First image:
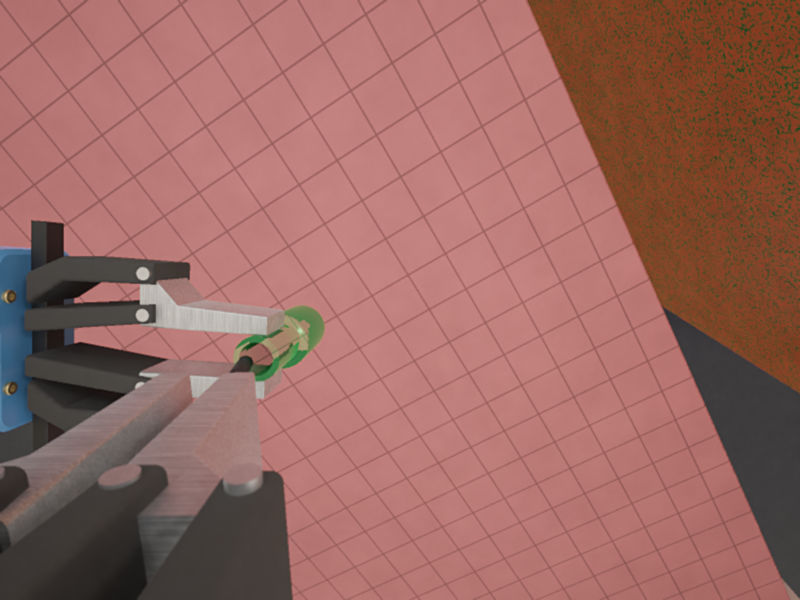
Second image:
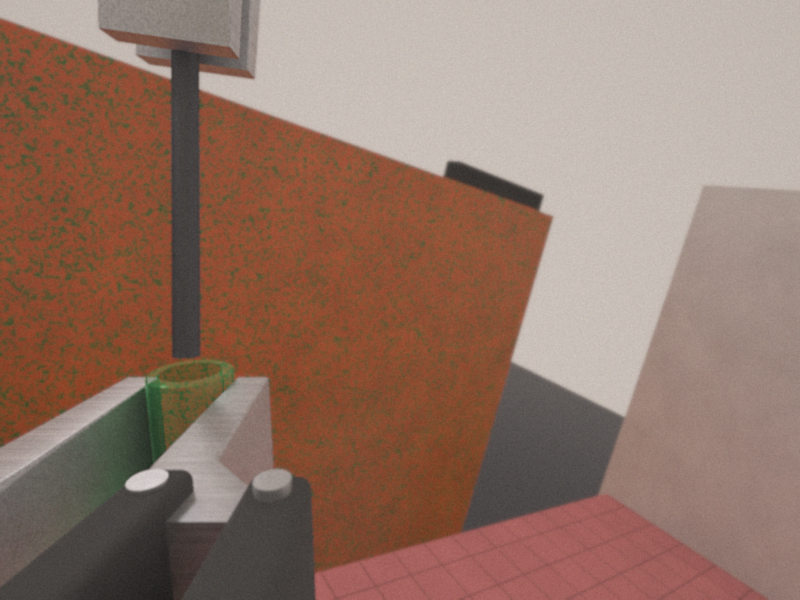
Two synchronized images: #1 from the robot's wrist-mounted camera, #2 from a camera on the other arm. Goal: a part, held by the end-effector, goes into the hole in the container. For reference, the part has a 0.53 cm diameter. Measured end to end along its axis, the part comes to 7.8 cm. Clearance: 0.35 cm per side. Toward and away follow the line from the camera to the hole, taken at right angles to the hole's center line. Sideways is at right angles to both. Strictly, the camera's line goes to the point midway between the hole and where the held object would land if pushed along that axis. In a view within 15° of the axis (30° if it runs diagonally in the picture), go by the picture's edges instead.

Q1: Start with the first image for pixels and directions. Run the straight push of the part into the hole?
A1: Not yet. Swing the part's back end 11° left, pivoting on its tip. Then push it straight in.

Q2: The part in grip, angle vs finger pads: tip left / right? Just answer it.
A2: left

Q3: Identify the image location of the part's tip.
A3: [245, 362]

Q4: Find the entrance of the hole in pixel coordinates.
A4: [255, 359]

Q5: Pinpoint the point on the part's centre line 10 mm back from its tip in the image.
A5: [241, 369]

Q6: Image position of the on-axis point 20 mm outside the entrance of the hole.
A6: [235, 373]

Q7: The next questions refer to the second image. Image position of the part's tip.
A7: [186, 356]

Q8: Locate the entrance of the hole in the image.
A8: [190, 371]

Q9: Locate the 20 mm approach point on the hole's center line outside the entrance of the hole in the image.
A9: [182, 276]

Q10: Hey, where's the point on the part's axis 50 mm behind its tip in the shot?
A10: [185, 111]

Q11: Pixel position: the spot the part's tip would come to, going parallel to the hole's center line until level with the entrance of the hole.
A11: [188, 375]

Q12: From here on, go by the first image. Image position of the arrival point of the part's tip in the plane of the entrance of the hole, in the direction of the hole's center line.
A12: [249, 360]

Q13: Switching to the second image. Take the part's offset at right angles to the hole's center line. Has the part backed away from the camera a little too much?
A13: No

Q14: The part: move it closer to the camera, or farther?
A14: Farther
